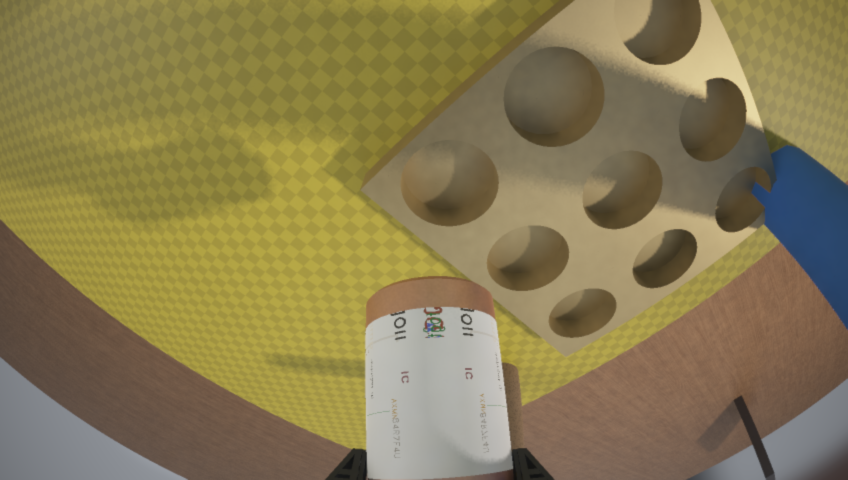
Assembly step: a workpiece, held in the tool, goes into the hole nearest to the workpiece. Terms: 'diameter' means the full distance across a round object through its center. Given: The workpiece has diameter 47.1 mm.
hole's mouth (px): (449, 185)
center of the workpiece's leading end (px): (429, 301)
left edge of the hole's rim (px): (400, 187)
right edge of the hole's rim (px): (498, 184)
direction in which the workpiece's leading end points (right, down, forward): [-0.05, -0.85, 0.53]
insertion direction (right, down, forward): [0.02, -0.59, 0.80]
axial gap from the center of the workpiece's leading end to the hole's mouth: 70.6 mm
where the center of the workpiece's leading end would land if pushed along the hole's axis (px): (430, 203)

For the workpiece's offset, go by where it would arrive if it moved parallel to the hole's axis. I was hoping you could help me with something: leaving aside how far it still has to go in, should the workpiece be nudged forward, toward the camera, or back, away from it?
forward

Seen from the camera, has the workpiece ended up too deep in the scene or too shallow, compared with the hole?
Too deep

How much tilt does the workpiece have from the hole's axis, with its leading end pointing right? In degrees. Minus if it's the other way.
-3

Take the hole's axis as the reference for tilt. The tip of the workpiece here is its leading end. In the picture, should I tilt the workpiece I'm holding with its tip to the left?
No

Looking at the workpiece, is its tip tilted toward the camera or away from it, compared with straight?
toward

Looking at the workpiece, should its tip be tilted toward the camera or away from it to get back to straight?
away
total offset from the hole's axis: 14.2 mm
